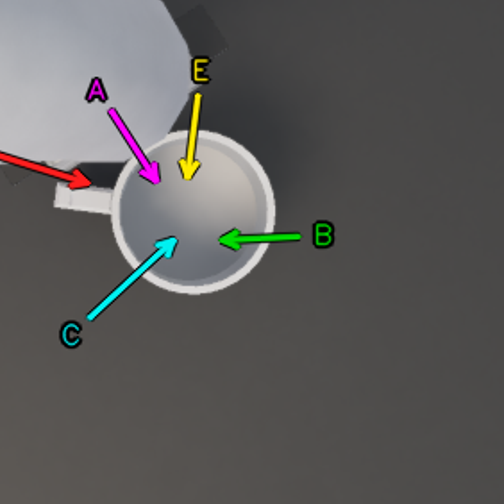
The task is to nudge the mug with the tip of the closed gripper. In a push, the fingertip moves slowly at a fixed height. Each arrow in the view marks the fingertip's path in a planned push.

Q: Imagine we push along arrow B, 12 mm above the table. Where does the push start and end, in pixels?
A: From (298, 236) to (222, 240)

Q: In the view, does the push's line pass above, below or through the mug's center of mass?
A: Below it

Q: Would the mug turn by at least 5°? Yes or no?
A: Yes
